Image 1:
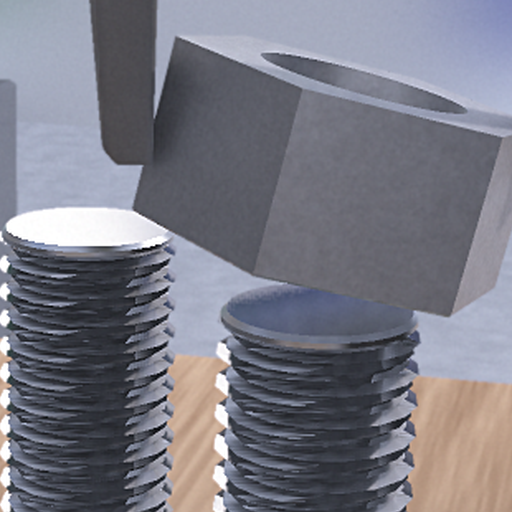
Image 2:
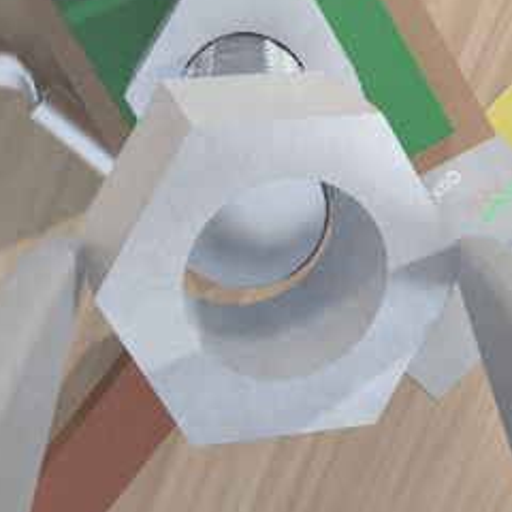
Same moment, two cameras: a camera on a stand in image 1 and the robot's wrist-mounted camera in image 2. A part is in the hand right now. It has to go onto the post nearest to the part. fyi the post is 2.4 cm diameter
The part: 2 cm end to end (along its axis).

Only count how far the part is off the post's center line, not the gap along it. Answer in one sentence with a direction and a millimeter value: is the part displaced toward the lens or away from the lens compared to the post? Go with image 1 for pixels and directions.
It is displaced 1.7 mm away from the lens.
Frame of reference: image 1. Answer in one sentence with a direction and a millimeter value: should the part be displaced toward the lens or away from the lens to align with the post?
It should be displaced 1.7 mm toward the lens.
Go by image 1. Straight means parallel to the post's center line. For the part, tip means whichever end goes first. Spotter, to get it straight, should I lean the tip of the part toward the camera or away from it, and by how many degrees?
Away from the camera, 3°
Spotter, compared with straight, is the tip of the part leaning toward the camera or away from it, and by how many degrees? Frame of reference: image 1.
Toward the camera, 3°
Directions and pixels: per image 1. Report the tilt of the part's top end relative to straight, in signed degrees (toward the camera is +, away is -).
-3°
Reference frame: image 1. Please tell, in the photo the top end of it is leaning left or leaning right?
right
